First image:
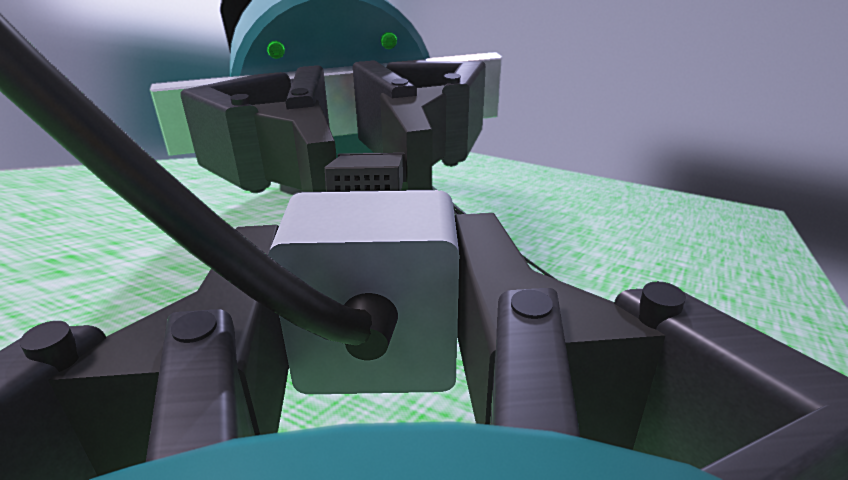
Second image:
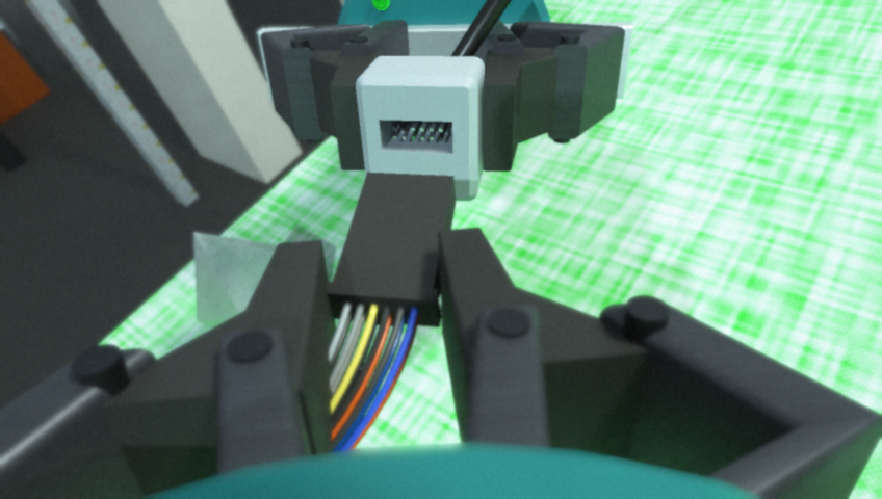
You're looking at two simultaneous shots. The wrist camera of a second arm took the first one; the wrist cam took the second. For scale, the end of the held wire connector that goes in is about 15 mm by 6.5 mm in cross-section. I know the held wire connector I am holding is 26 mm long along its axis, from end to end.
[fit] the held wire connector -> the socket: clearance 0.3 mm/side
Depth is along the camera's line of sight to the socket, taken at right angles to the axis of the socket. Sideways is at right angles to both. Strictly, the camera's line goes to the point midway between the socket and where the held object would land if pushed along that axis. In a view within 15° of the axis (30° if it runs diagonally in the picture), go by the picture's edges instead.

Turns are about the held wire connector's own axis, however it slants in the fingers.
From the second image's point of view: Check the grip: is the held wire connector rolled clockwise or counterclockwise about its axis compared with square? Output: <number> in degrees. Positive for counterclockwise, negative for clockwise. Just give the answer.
5
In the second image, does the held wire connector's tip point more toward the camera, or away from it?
Away
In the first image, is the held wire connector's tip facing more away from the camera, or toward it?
Toward
